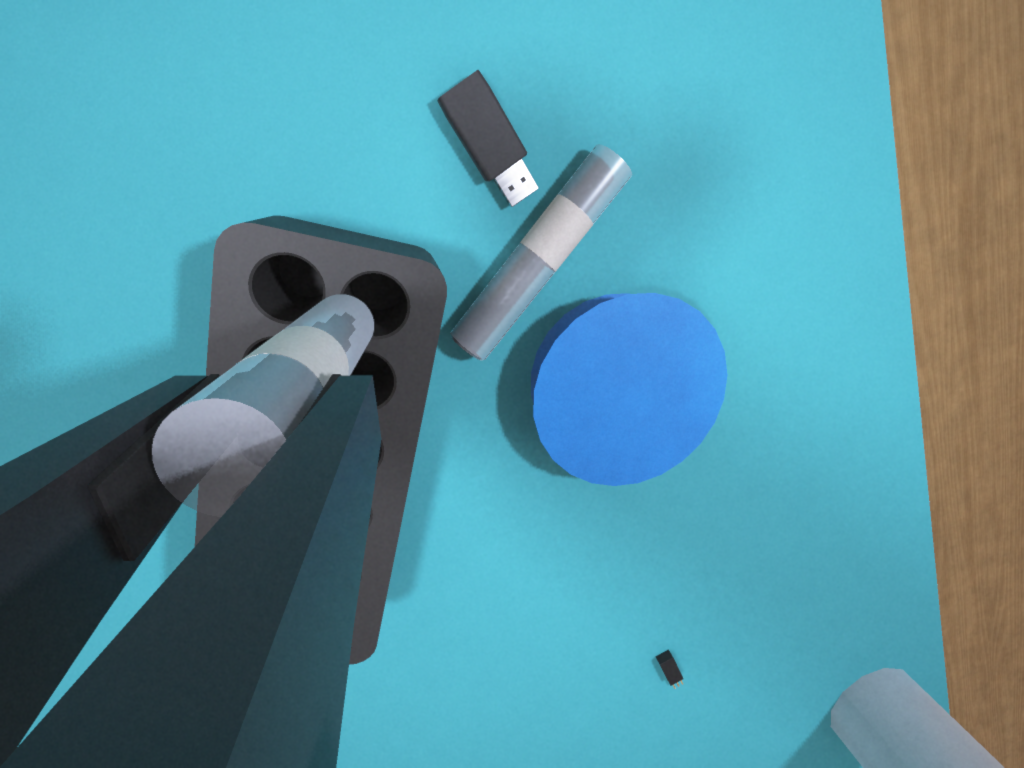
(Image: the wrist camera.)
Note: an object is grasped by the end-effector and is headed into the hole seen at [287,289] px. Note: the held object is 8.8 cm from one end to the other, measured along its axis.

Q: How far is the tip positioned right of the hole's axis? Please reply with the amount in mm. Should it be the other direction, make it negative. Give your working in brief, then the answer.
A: Tip at (344, 323), hole at (287, 289)
Gap along the axis ≈ 8.5 mm
Pushed straight in, it lands at (346, 316)
Its miss has a component of 55.2 px right
Scale that way ≈ 3.52 px/mm
Offset = 55.2 / 3.52 = 15.7 mm
Final answer: 15.7
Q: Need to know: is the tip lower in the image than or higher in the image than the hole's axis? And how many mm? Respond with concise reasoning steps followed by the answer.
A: Tip at (344, 323), hole at (287, 289)
Gap along the axis ≈ 8.5 mm
Pushed straight in, it lands at (346, 316)
Its miss has a component of 30.1 px down in the image
Scale that way ≈ 3.35 px/mm
Offset = 30.1 / 3.35 = 9.0 mm
Final answer: 9.0 mm lower
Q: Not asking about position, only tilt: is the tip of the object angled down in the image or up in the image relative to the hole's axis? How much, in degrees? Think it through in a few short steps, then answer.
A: Tip at (344, 323)
50 mm back along its center line: (299, 374)
If it were straight, that would be at (322, 381)
The difference has a component of 8.7 px up in the image
At about 4.73 px/mm, that's 8.7 / 4.73 = 1.8 mm
Its rear end leans asin(1.8 / 50) = 2° that way, so its tip points down in the image
Final answer: 2 degrees down
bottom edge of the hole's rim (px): (292, 322)
